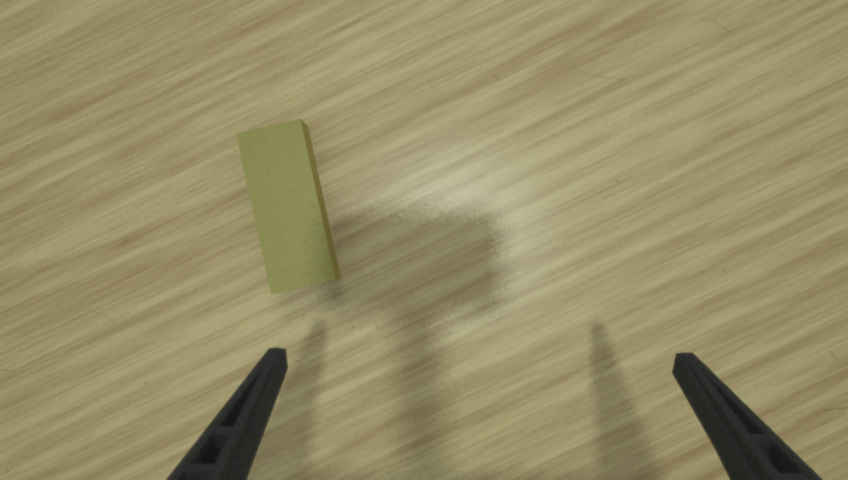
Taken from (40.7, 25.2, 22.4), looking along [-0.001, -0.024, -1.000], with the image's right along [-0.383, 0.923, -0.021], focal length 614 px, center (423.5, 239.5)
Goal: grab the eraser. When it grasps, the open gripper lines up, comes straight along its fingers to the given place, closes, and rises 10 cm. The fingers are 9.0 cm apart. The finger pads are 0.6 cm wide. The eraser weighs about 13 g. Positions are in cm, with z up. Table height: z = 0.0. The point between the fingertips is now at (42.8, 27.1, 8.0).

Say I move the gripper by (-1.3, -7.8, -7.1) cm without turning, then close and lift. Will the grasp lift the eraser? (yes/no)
yes

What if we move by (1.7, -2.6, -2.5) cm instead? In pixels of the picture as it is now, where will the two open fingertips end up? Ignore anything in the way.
(197, 361) and (524, 365)

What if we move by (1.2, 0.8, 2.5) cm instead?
(270, 456) and (738, 463)
